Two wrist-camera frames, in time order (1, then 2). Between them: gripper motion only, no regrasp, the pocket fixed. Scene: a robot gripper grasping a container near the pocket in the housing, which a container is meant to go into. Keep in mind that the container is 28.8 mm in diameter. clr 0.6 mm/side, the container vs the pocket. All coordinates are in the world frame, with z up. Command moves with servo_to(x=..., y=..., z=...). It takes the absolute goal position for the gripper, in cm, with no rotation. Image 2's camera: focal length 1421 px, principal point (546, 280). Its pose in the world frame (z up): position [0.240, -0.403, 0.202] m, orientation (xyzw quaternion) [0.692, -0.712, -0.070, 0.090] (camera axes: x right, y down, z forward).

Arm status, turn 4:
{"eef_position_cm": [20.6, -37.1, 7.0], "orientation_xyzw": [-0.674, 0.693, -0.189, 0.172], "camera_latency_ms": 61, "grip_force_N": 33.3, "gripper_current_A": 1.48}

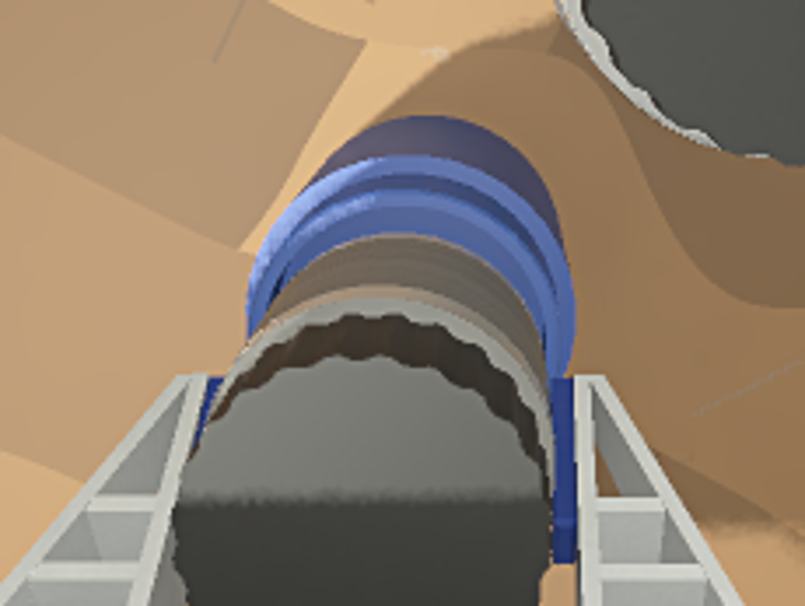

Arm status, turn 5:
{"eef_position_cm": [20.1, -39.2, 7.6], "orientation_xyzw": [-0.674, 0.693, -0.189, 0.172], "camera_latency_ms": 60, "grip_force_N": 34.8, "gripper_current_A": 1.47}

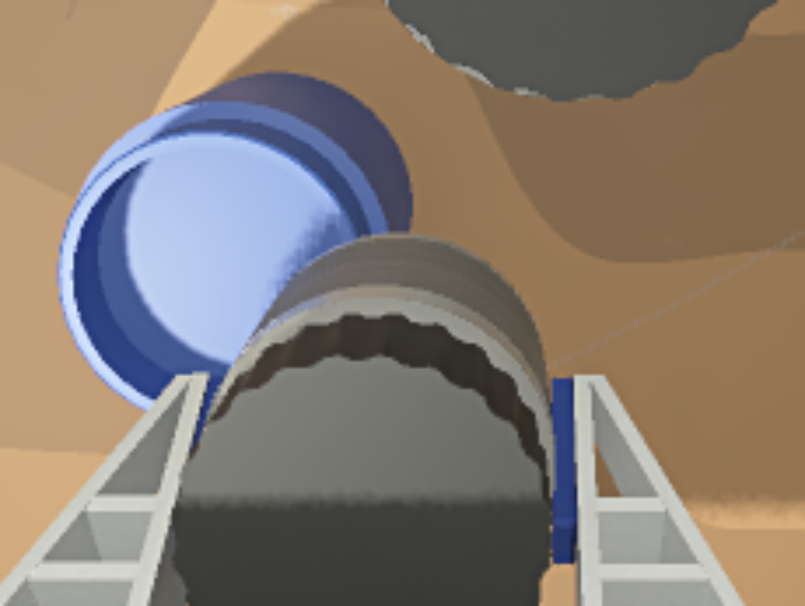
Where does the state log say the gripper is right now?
[20.1, -39.2, 7.6]
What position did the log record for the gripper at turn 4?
[20.6, -37.1, 7.0]
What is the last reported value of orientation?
[-0.674, 0.693, -0.189, 0.172]
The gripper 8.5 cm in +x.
servo_to(x=28.6, y=-39.2, z=7.6)
